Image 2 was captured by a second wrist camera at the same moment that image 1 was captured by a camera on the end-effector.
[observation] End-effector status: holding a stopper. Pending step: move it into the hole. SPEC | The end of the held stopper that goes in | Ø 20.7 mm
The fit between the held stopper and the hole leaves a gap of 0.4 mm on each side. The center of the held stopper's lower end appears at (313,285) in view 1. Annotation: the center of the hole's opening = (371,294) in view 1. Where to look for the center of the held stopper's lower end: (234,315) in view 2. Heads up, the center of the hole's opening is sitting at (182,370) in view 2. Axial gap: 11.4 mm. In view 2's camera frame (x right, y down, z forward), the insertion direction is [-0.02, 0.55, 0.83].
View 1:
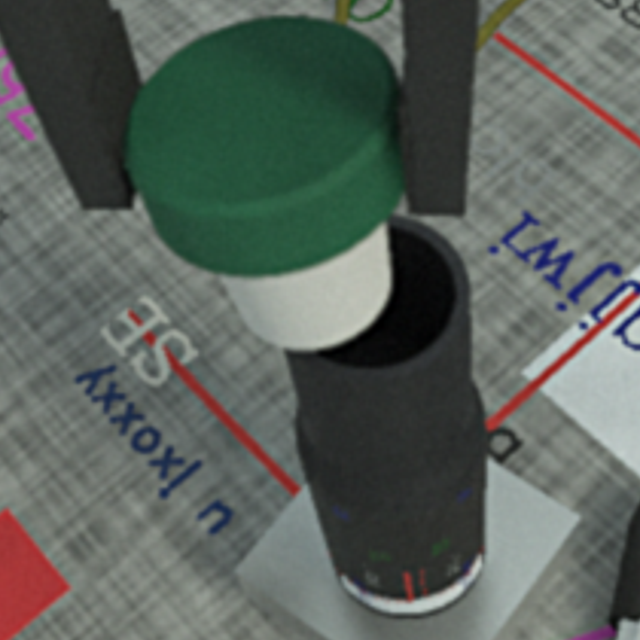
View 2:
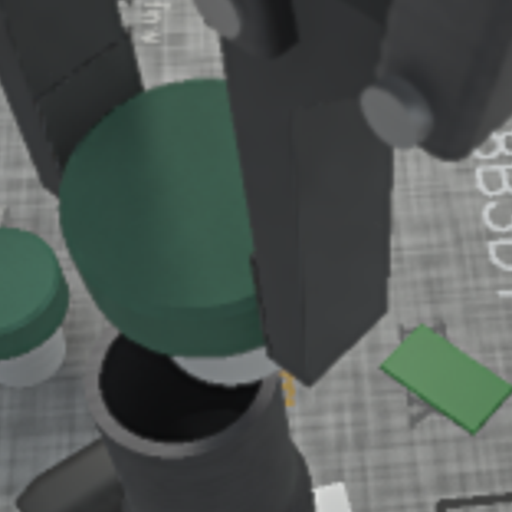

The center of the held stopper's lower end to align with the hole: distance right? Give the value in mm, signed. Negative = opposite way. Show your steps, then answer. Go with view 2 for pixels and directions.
Lower end at (234,315), hole at (182,370)
Gap along the axis ≈ 11.4 mm
Pushed straight in, it lands at (245,364)
Its miss has a component of 62.7 px right
Scale that way ≈ 7.77 px/mm
Offset = 62.7 / 7.77 = 8.1 mm
So: -8.1

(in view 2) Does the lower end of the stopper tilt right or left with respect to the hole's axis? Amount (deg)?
2 deg right

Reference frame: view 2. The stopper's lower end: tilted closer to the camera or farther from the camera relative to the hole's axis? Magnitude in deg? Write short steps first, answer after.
If it were straight, the stopper would be seen about 35° from end-on
It's seen about 27° from end-on
Its tail end leans 35 - 27 = 8° closer to the camera, so its lower end points farther from the camera
So: 8 deg farther

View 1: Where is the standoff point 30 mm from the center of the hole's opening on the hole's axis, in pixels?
(352,148)

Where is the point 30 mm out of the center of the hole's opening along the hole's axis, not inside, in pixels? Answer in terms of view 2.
(140,228)

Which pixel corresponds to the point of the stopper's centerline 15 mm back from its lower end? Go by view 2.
(218,257)

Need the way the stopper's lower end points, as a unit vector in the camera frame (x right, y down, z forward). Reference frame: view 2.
[-0.03, 0.43, 0.90]

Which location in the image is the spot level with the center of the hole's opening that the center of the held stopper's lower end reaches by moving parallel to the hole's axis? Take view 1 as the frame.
(323,334)
